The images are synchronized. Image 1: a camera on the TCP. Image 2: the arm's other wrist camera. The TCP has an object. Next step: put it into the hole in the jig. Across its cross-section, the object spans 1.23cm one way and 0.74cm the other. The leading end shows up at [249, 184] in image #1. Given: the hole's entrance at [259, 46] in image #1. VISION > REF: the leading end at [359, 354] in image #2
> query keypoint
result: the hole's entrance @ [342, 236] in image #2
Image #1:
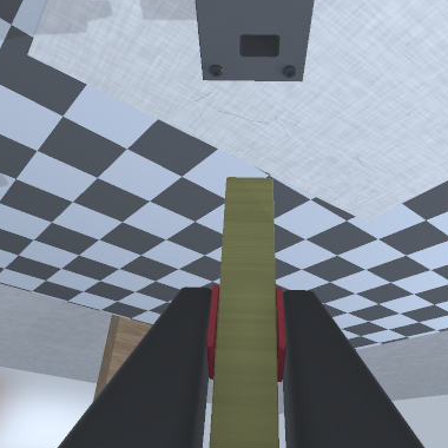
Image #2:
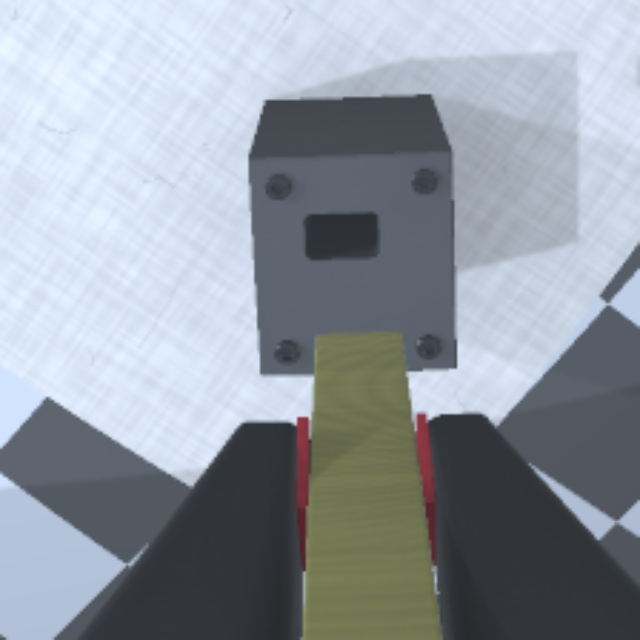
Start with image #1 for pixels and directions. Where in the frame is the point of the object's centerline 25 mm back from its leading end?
[247, 271]

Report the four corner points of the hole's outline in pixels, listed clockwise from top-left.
[239, 34], [280, 35], [278, 57], [239, 56]

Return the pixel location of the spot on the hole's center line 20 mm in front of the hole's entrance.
[259, 83]

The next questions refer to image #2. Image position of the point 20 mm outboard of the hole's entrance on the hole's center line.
[342, 271]

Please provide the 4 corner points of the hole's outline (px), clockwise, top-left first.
[304, 215], [378, 212], [380, 257], [306, 260]

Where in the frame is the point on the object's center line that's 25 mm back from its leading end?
[362, 431]

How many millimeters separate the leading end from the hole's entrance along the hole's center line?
60 mm

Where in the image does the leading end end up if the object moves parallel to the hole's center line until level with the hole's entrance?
[354, 231]

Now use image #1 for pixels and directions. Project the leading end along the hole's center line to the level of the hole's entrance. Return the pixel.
[252, 48]

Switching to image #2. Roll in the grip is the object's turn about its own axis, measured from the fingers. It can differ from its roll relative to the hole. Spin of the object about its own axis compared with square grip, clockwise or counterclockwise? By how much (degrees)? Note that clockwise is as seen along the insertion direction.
0 deg

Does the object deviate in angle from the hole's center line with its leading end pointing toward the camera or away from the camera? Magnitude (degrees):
0 deg

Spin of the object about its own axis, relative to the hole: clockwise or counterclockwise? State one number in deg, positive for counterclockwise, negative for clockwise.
0

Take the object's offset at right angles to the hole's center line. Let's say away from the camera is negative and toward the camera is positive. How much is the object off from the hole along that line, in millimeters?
+1 mm

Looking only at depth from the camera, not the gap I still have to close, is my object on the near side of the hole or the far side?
It's on the near side.

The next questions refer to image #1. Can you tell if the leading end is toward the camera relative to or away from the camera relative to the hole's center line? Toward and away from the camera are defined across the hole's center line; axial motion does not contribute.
Away
